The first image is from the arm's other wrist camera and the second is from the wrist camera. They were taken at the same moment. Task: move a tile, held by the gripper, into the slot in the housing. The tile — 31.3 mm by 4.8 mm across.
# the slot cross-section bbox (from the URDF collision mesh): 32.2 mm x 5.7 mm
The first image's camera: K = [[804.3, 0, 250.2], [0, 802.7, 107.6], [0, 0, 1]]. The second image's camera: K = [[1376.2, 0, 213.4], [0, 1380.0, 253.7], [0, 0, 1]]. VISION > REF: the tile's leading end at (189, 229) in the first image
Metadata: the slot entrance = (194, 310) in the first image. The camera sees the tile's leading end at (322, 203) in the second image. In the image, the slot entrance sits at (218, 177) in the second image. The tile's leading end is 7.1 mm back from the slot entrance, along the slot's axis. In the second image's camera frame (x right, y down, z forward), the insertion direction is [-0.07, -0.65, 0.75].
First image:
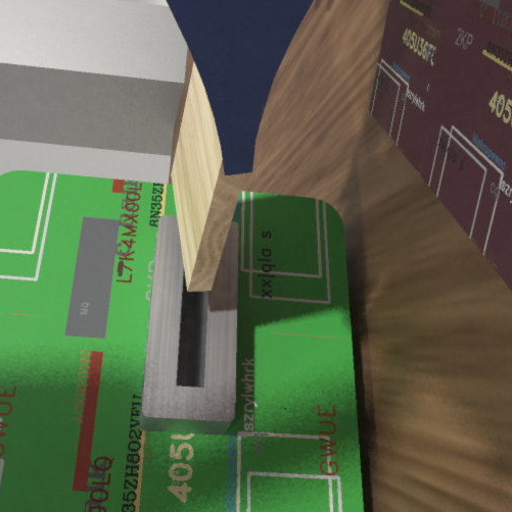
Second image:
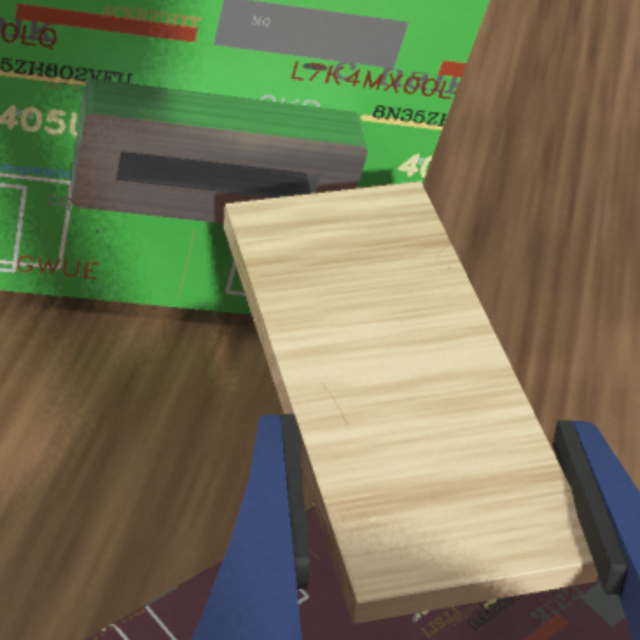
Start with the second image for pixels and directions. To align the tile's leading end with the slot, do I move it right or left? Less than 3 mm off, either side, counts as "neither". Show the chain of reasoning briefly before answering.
Tip at (322, 203), slot at (218, 177)
Gap along the axis ≈ 7.1 mm
Pushed straight in, it lands at (316, 175)
Its miss has a component of 96.9 px right
Scale that way ≈ 6.3 px/mm
Offset = 96.9 / 6.3 = 15.4 mm
So: left
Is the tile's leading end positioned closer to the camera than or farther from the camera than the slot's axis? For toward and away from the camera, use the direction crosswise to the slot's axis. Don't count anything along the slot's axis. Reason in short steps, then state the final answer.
The second image: tip at (322, 203), slot at (218, 177)
The first image: tip at (189, 229), slot at (194, 310)
Let g be the gap along the axis, d the offset away from the second image's camera, and s the offset to the right in the second image
s ≈ 15.4 mm
In the second image it looks 5.9 mm out along the axis: 0.61 g + 0.79 d - 0.05 s = 5.9
In the first image it looks -5.7 mm across the axis (right is positive): 0.85 d - 0.52 s = -5.7
Solving: g = 7.4 mm, d = 2.7 mm
So: farther
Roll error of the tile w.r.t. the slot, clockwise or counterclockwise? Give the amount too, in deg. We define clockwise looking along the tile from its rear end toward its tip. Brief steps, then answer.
Across its tip, its midline runs from (224, 214) to (418, 192)
Matched to the slot, that would run from (226, 202) to (414, 204)
So it's rolled about 9° counterclockwise
So: 9 degrees counterclockwise
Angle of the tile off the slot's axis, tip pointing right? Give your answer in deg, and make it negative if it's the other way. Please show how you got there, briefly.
Tip at (322, 203)
50 mm back along its center line: (425, 457)
If it were straight, that would be at (372, 448)
The difference has a component of 53.0 px right
At about 7.78 px/mm, that's 53.0 / 7.78 = 6.8 mm
Its rear end leans asin(6.8 / 50) = 8° that way, so its tip points left
So: -8
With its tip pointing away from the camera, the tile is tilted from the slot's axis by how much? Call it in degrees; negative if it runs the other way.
-5
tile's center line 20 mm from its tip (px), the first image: (204, 168)
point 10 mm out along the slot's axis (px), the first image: (199, 291)
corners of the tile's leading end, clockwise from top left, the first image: (171, 174), (191, 174), (210, 291), (187, 292)
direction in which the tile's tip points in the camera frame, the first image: [-0.20, 0.71, 0.68]
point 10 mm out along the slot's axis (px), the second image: (223, 217)
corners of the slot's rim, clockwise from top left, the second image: (121, 151), (321, 174), (312, 202), (115, 180)
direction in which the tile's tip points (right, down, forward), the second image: [-0.21, -0.69, 0.70]
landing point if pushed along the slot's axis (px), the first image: (186, 244)
